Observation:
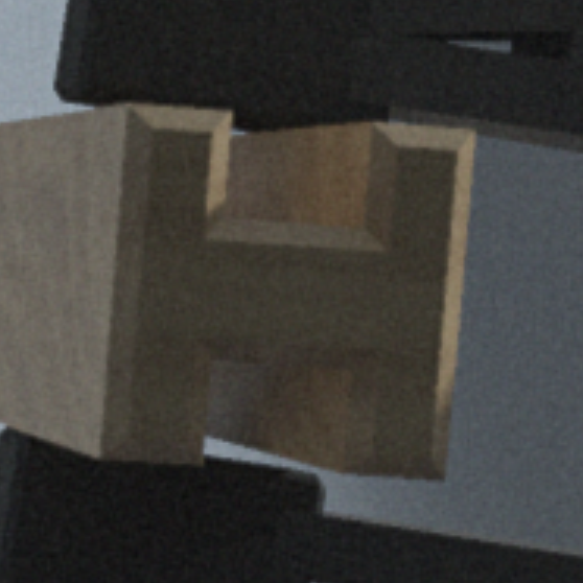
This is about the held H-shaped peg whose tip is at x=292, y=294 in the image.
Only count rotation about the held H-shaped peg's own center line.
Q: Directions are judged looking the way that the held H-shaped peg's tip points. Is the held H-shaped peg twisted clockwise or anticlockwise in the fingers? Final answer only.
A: clockwise
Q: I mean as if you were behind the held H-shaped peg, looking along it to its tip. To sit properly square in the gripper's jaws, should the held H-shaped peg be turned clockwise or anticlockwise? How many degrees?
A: 5° anticlockwise
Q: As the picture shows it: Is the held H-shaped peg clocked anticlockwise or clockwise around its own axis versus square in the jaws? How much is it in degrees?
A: 5° anticlockwise
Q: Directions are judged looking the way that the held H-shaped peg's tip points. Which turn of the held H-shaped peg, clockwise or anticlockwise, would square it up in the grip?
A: anticlockwise
